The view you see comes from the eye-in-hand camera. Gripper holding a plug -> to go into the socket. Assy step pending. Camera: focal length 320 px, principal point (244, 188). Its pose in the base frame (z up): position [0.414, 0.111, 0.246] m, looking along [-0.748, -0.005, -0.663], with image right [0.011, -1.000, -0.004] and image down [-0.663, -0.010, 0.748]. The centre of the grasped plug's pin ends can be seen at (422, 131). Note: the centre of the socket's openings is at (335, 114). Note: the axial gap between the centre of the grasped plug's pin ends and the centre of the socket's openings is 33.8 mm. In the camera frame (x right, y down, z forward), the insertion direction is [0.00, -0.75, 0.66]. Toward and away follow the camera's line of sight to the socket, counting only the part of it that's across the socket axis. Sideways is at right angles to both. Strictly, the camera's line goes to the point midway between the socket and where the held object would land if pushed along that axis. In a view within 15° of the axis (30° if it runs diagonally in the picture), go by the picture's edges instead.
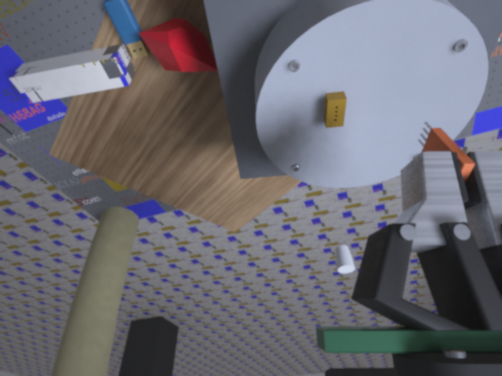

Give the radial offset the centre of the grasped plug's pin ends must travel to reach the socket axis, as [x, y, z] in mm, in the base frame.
[-16.1, 24.0, 0.0]

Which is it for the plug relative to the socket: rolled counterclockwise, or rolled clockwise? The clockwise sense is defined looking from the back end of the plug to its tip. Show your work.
Across its tip, its midline runs from (418, 140) to (426, 121)
Matched to the socket, that would run from (420, 140) to (424, 121)
So it's rolled about 6° clockwise
Answer: clockwise

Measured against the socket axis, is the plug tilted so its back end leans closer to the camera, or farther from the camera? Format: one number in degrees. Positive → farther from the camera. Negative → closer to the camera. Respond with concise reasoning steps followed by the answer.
Tip at (422, 131)
10 mm back along its center line: (434, 145)
If it were straight, that would be at (432, 148)
The difference has a component of 1.9 px closer to the camera
At about 1.79 px/mm, that's 1.9 / 1.79 = 1.1 mm
Its back end leans asin(1.1 / 10) = 6° that way, so its tip points farther from the camera
Answer: -6

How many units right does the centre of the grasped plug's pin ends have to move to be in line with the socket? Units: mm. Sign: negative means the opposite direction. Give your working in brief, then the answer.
Tip at (422, 131), socket at (335, 114)
Gap along the axis ≈ 33.8 mm
Pushed straight in, it lands at (395, 85)
Its miss has a component of 66.1 px right
Scale that way ≈ 2.29 px/mm
Offset = 66.1 / 2.29 = 28.9 mm
Answer: -28.9

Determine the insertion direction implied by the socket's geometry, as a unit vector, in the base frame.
[0.00, 0.00, -1.00]

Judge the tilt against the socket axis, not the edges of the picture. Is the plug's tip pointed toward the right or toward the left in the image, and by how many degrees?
Toward the left, 5°

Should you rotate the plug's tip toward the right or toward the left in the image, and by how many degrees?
Toward the right, 5°
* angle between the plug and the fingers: 30°
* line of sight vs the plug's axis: 41°
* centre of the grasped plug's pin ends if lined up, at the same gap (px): (350, 160)
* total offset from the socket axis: 28.9 mm
